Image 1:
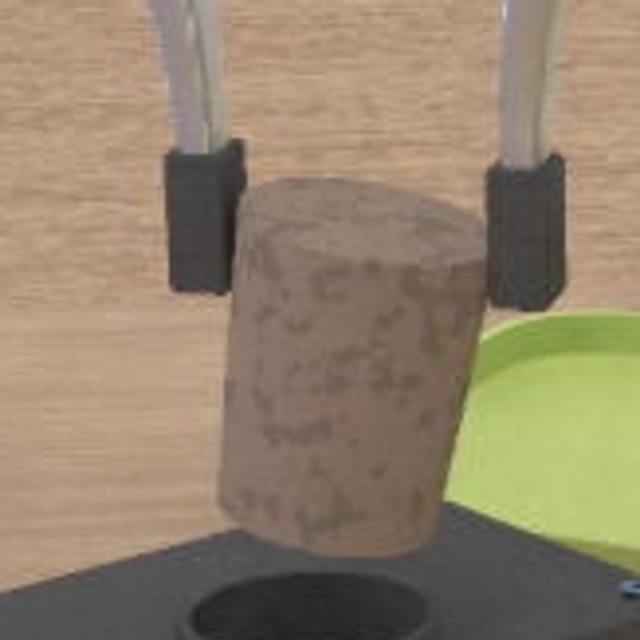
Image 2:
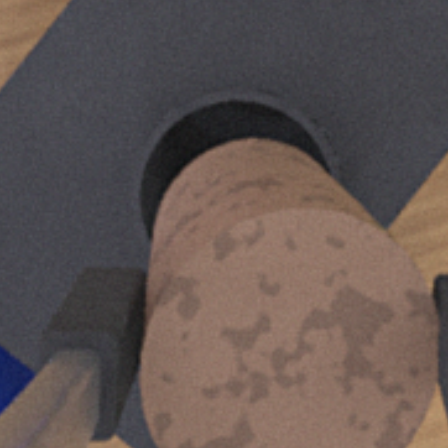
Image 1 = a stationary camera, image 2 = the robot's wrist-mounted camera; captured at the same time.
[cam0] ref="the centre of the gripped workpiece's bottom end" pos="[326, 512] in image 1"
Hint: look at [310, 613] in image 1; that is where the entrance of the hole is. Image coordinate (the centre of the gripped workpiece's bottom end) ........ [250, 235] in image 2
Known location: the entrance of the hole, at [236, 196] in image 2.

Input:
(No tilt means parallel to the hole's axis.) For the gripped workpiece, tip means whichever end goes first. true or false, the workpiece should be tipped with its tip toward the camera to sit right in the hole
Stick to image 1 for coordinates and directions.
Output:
true
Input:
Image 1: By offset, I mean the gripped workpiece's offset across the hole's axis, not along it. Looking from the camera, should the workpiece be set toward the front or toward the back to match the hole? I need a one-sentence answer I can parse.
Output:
It should be set toward the back.
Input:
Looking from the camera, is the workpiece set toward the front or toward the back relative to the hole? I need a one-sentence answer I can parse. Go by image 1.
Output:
It is set toward the front.
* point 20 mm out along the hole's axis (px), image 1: [302, 457]
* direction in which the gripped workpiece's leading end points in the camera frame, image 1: [-0.17, 0.89, 0.43]
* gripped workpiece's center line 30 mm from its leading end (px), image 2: [284, 331]
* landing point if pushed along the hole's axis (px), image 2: [256, 204]
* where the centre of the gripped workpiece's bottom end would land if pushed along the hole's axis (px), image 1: [331, 617]
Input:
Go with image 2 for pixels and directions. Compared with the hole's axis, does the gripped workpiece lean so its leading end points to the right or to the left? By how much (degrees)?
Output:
left, 10°
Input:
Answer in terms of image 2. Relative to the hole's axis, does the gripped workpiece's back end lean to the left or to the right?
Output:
right
